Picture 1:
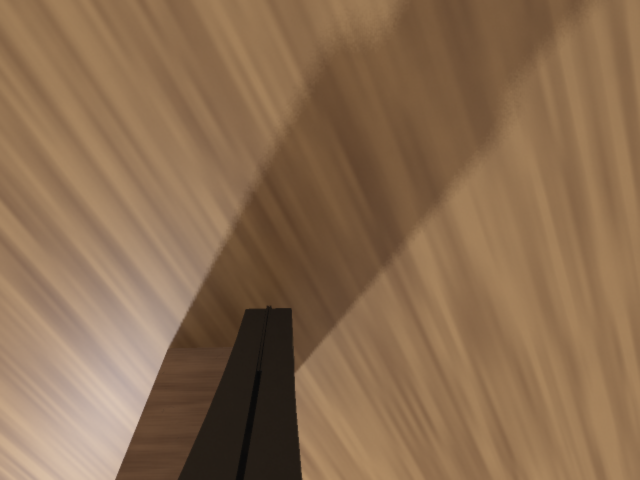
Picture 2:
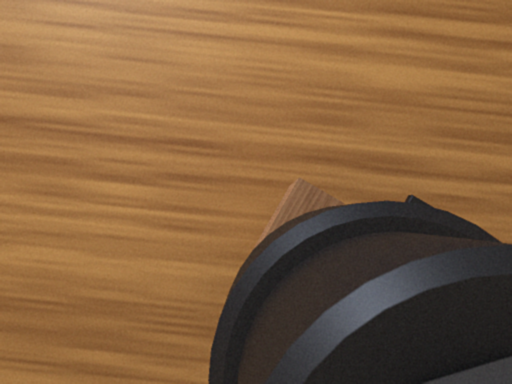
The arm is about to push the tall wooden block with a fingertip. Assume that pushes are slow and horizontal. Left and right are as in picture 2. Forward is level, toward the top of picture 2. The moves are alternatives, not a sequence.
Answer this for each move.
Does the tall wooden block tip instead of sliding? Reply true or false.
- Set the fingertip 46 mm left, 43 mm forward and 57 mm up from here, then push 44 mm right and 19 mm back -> true
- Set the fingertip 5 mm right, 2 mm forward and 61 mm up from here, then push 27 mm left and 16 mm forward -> true
